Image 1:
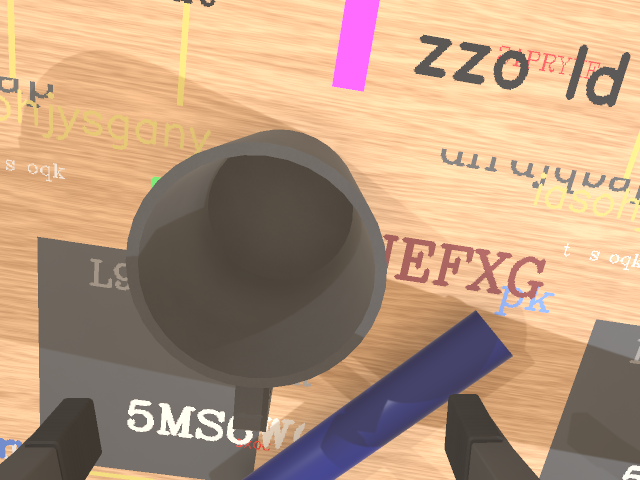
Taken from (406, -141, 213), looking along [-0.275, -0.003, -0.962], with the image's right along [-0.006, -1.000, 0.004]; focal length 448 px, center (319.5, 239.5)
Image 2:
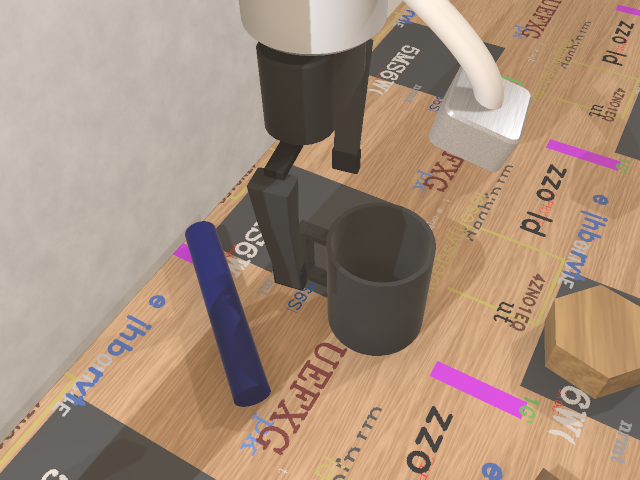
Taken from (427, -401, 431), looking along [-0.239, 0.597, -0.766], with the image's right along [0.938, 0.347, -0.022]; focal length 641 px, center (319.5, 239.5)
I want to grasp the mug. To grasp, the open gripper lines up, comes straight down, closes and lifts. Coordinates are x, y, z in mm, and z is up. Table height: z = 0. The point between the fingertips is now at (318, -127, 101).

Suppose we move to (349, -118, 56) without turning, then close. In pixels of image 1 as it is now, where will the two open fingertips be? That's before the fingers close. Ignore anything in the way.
(119, 272) and (394, 270)

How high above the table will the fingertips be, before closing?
56 mm

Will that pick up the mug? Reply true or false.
true
